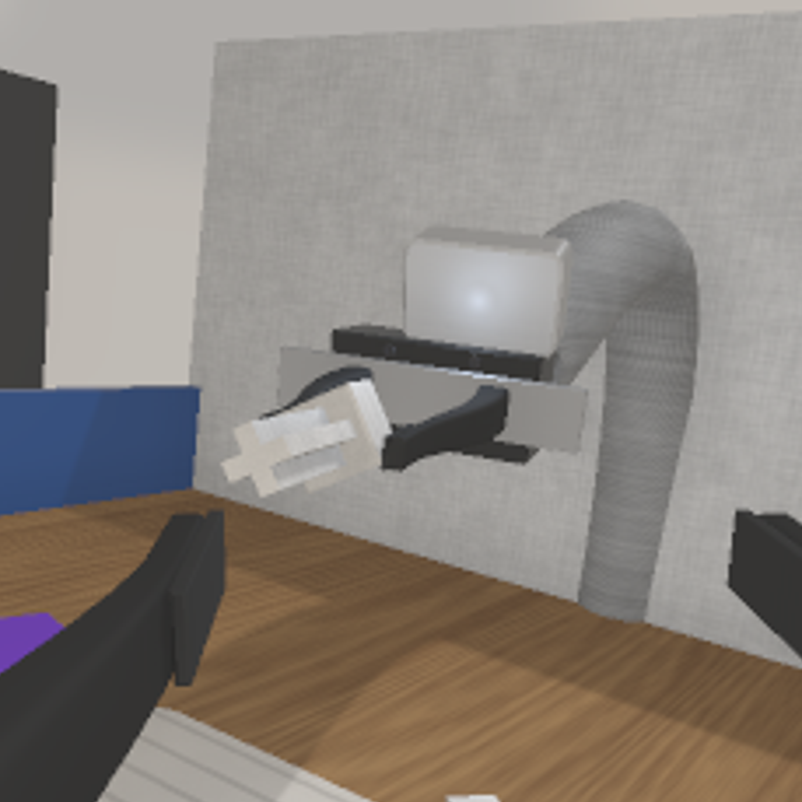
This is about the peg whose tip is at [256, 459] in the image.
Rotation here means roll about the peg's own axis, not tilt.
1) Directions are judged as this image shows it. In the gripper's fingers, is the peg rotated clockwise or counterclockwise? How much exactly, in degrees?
counterclockwise, 30.9 degrees
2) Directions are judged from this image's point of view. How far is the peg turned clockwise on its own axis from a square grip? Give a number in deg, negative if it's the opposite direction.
-30.9
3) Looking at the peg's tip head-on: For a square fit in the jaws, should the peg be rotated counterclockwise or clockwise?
clockwise
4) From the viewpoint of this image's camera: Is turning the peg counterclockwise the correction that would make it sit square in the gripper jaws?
no
